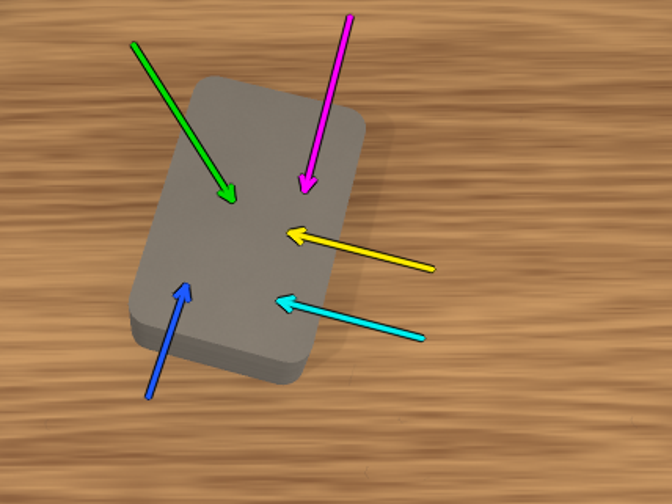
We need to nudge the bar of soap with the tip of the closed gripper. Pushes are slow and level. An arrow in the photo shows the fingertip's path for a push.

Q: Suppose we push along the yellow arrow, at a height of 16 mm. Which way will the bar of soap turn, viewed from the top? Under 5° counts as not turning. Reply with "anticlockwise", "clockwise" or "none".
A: none
